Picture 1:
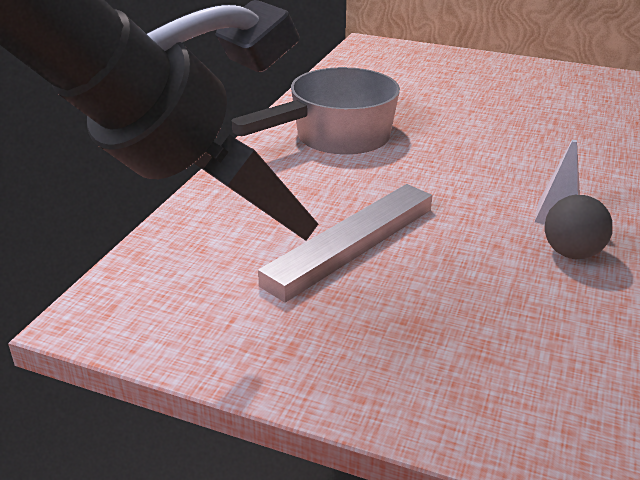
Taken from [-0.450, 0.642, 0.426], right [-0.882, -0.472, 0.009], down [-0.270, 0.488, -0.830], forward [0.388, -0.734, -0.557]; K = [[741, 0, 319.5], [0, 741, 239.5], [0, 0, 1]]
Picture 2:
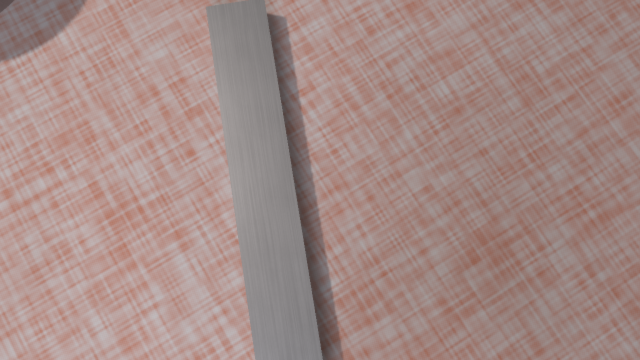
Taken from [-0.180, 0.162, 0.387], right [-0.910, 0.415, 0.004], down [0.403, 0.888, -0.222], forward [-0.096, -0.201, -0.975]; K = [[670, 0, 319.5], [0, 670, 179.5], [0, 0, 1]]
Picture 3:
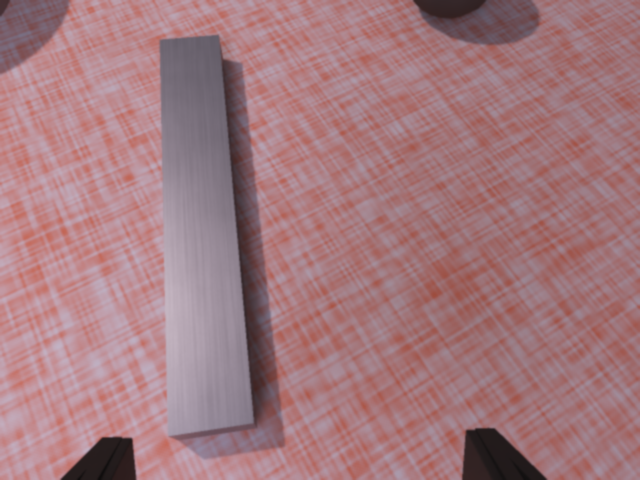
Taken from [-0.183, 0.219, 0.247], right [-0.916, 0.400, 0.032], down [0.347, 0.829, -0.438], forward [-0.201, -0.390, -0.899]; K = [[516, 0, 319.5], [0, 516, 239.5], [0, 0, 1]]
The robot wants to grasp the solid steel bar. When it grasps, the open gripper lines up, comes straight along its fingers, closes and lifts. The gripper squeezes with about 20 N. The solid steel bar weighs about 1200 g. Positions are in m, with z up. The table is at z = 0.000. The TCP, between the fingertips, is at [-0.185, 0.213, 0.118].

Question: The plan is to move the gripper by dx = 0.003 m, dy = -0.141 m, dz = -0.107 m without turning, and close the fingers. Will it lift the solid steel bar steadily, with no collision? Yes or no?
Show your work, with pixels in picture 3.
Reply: Open fingertips: [119, 206] and [264, 205]
Their height above the table: 0.011 m
Way in: clear.
The fingers overlap it by 0.019 m from their tips.
Width at the pads: 0.037 m
Once gripped, the pads press on it about 5° from head-on.
Weight: about 1200 g
Center of mass: [201, 206]
The pads can hold that.
Answer: Yes
